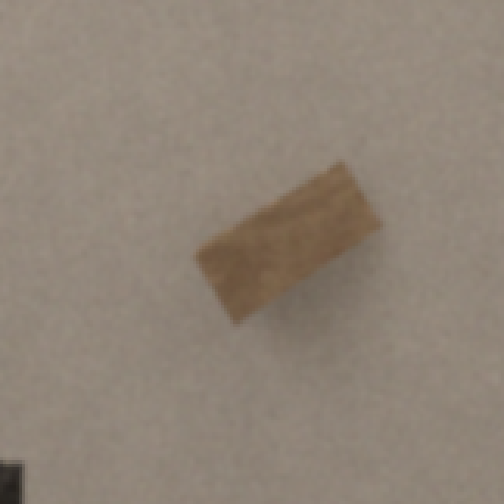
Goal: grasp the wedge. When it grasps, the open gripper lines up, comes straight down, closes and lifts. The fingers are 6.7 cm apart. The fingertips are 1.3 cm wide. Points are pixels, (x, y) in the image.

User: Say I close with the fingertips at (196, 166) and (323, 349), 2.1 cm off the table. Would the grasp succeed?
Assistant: No.
